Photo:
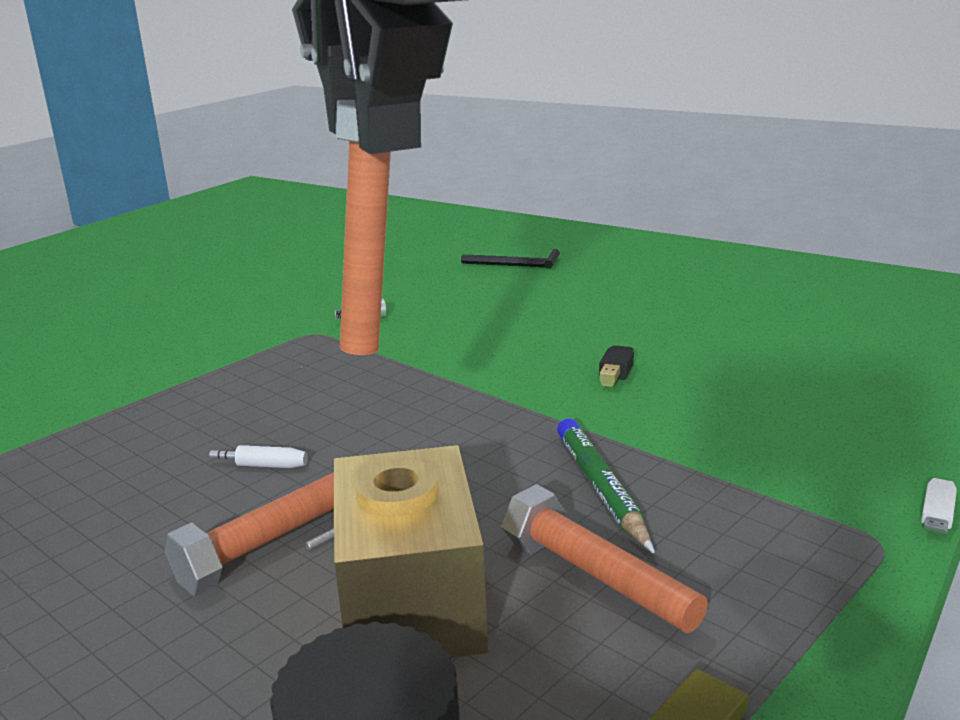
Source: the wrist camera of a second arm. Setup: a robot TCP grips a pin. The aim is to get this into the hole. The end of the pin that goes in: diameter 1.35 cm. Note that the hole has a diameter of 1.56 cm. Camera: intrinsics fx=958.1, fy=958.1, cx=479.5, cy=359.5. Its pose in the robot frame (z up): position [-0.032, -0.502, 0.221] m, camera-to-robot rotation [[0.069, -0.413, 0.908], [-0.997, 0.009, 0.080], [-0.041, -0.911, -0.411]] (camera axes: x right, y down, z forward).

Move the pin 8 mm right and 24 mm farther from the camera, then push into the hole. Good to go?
Not yet. That move goes the wrong way. Swing the pin's rear end 8 deg left and 2 deg closer to the camera, pivoting on its bottom. Move the pin 8 mm right and 24 mm closer to the camera. Then guide it straight in.
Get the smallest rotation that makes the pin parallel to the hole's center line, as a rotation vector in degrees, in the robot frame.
[-8, -4, 0]
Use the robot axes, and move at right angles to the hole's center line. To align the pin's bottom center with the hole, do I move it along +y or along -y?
-y
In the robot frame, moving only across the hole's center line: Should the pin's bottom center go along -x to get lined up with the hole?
Yes
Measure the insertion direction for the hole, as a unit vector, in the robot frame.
[0.00, 0.00, -1.00]
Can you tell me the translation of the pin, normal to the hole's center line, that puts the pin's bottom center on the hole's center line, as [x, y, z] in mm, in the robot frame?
[-21.6, -13.1, 0.0]
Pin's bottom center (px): x=359, y=347
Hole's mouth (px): x=396, y=479
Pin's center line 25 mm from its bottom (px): x=362, y=279
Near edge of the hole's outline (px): x=397, y=491
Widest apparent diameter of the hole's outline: 45 px
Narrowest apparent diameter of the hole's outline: 23 px
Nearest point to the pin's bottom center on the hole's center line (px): x=386, y=373
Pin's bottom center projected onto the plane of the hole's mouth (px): x=369, y=448
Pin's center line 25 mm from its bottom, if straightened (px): x=352, y=280
